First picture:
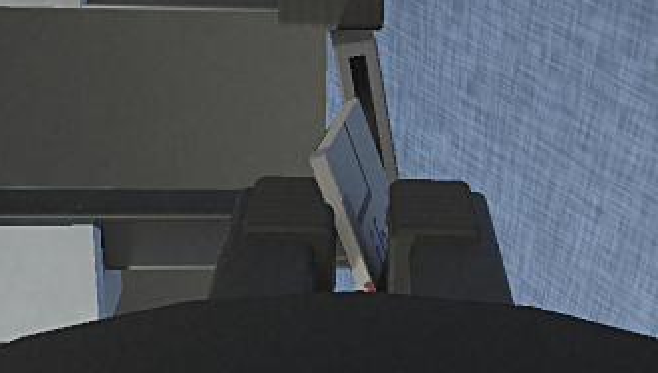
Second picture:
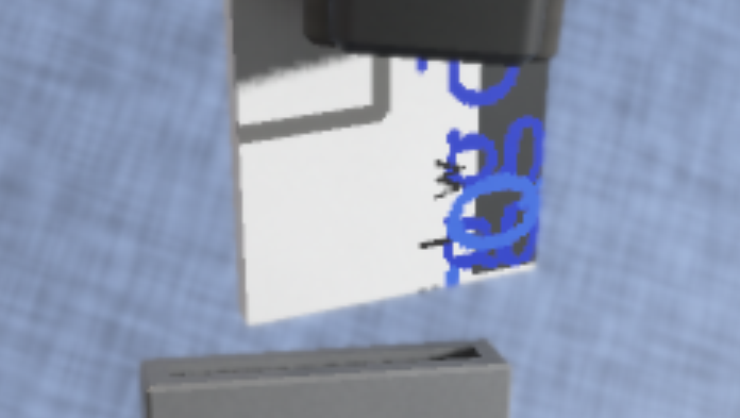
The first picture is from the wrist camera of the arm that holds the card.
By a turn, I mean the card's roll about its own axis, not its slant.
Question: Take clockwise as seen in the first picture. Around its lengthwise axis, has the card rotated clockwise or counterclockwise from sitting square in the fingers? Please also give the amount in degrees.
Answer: Counterclockwise, 21°
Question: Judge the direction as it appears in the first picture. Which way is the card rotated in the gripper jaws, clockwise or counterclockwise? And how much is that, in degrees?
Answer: Counterclockwise, 21°
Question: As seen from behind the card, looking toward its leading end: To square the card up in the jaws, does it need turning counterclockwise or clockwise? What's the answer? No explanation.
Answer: Clockwise
